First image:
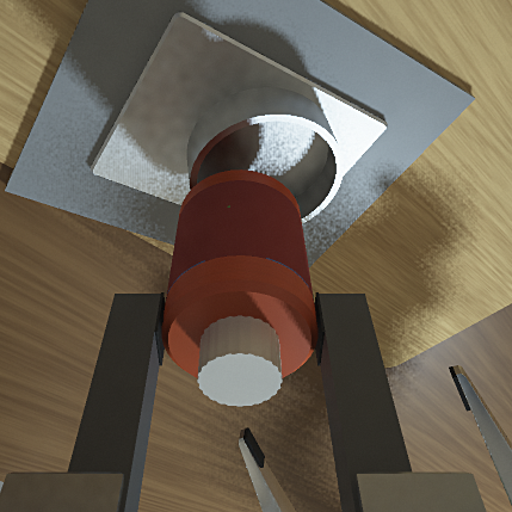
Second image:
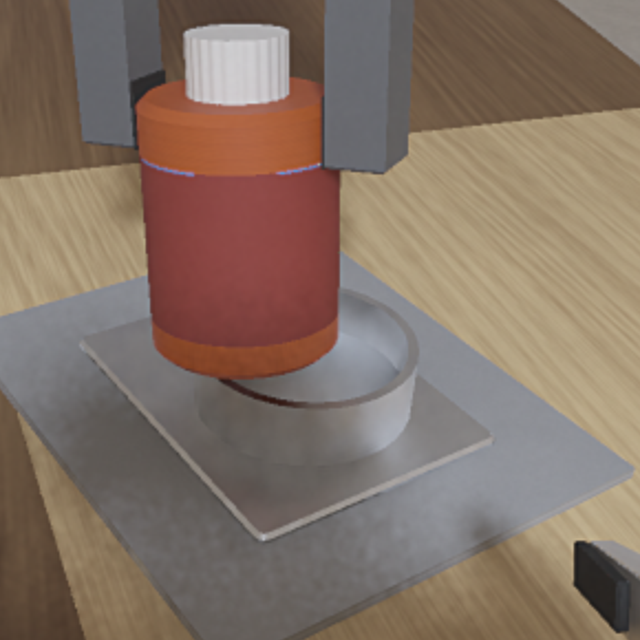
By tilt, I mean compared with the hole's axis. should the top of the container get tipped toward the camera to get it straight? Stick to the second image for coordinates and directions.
yes

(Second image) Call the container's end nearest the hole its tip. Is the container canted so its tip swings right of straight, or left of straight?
Right

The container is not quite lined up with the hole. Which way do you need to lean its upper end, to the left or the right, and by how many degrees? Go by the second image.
To the right, 4°

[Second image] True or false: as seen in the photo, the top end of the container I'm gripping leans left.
True

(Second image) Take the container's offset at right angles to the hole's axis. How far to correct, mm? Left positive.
-14.1 mm

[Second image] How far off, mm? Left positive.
14.1 mm

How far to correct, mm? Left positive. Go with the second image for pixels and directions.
-14.1 mm

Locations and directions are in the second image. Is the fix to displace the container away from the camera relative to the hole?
Yes

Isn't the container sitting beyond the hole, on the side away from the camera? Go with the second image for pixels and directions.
No

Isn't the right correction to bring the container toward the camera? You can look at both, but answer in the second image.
No
